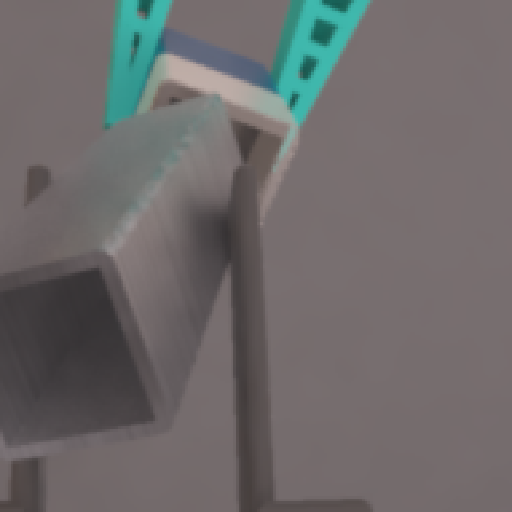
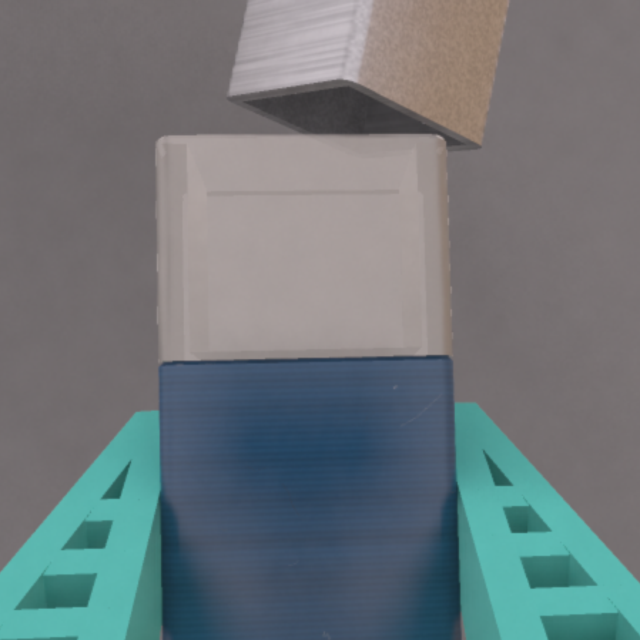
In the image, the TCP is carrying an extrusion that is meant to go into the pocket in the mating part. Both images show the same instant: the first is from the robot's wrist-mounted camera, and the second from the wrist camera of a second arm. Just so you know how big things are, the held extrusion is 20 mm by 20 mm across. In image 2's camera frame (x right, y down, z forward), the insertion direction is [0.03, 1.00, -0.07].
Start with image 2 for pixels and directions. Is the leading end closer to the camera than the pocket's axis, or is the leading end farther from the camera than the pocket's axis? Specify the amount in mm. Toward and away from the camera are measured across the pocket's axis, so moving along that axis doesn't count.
1.8 mm closer
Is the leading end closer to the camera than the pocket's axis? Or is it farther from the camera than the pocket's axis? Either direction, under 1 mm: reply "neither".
Closer
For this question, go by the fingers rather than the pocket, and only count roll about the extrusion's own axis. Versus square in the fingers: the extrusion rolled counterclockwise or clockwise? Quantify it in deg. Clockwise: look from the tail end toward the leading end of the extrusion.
19° counterclockwise
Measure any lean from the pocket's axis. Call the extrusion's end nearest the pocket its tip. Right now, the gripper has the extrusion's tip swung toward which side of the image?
Left
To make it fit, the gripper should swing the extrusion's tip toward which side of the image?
Right
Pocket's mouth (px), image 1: (205,171)
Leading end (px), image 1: (183,159)
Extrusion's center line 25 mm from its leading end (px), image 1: (155,201)
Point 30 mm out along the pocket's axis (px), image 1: (218,238)
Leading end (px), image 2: (354,123)
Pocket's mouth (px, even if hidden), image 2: (303,168)
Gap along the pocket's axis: 4.3 mm
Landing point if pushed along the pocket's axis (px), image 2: (355,163)
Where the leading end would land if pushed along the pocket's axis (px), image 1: (182,152)
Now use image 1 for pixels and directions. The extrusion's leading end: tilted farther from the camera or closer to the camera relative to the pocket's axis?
Farther
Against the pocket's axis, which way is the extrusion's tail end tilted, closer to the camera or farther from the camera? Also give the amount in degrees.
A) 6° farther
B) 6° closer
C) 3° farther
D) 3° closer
B
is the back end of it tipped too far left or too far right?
left
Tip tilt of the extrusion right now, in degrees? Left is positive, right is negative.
-11°
